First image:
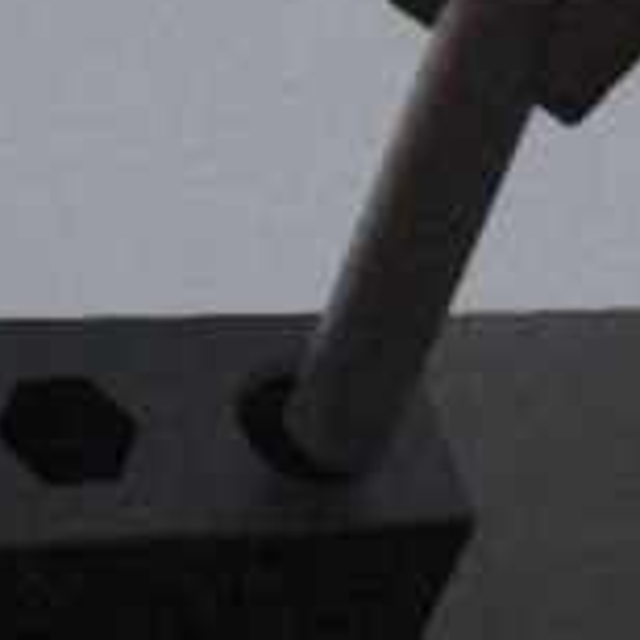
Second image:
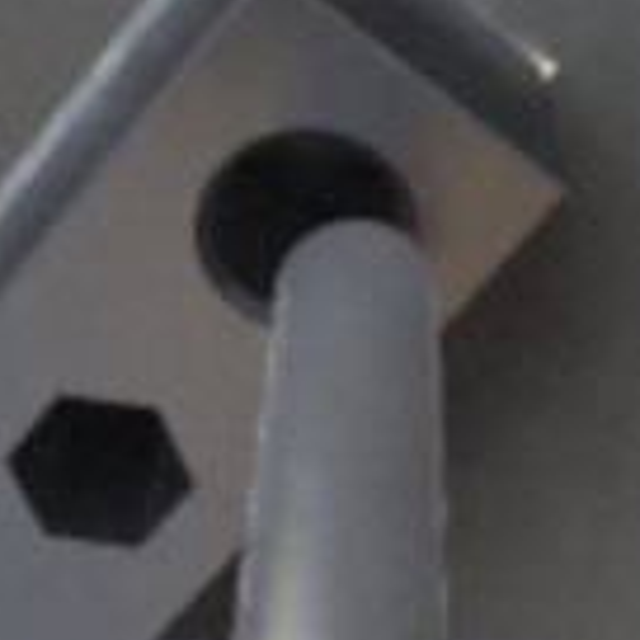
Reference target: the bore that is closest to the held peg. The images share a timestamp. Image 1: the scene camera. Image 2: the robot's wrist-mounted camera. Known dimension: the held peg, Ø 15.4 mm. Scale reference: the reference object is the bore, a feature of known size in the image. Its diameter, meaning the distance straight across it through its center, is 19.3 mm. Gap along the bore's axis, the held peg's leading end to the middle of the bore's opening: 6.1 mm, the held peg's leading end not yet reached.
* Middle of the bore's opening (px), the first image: (312, 420)
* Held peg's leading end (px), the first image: (339, 425)
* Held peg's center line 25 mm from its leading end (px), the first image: (394, 290)
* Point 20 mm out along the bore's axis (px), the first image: (355, 318)
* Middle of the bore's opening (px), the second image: (306, 233)
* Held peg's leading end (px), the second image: (357, 294)
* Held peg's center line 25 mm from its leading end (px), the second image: (351, 417)
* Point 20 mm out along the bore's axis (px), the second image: (302, 325)
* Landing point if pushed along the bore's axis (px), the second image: (357, 267)
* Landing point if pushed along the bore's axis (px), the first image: (326, 456)

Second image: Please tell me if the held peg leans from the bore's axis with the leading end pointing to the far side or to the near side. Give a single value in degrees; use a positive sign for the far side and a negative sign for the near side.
1

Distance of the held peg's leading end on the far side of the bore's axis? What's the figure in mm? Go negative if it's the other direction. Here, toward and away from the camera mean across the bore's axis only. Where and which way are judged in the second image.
4

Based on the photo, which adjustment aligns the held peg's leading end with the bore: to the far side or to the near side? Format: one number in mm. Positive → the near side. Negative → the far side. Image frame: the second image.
4
